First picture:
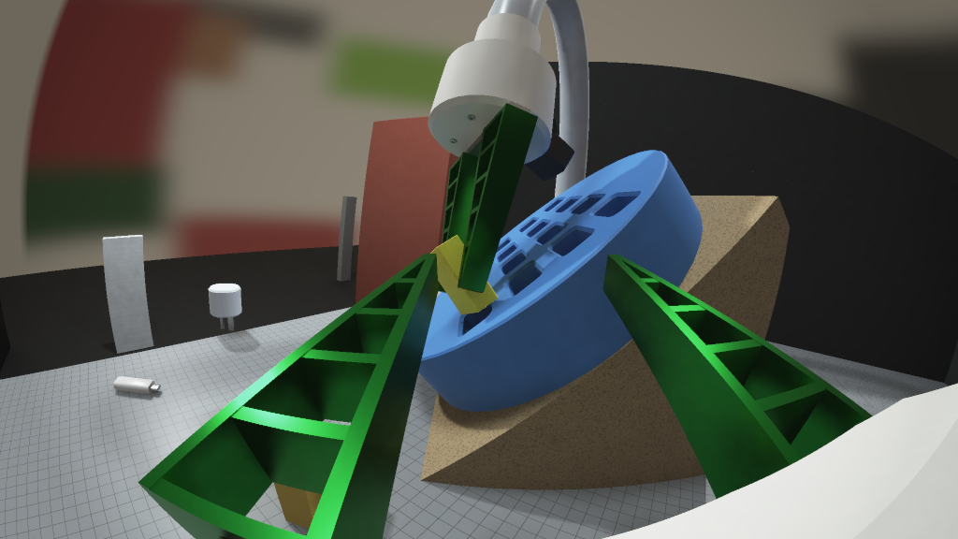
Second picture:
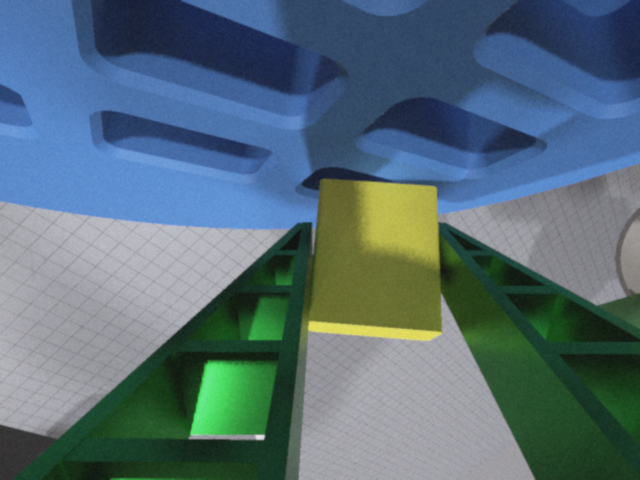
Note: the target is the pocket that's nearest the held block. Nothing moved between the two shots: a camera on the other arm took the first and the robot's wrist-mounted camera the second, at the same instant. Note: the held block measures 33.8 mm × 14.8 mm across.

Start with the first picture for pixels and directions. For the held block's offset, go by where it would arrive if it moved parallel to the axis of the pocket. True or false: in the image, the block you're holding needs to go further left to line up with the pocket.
True

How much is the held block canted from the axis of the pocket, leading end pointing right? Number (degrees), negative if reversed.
-6.6

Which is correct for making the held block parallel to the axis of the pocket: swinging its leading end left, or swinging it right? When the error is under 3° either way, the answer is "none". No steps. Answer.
right

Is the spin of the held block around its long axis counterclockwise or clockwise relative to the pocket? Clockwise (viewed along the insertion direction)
counterclockwise

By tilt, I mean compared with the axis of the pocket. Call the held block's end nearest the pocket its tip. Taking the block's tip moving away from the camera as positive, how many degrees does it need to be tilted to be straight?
5.2°
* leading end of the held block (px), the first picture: (478, 306)
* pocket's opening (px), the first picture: (474, 314)
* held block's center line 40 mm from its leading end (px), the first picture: (441, 249)
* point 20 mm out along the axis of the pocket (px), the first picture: (452, 288)
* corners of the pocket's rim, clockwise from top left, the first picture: (462, 314), (487, 294), (489, 313), (459, 336)
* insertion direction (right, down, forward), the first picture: [0.63, 0.77, 0.15]
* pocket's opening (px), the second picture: (367, 193)
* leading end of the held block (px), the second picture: (375, 194)
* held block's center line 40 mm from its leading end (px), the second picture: (371, 326)
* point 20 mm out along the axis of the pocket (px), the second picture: (367, 255)
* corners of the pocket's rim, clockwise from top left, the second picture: (296, 192), (327, 167), (438, 194), (397, 212)
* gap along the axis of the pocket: 2 mm
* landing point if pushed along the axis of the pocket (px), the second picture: (375, 188)
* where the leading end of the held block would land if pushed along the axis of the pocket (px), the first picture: (480, 309)

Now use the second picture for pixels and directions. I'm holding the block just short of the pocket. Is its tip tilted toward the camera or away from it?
Away from the camera.

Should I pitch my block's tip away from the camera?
No.
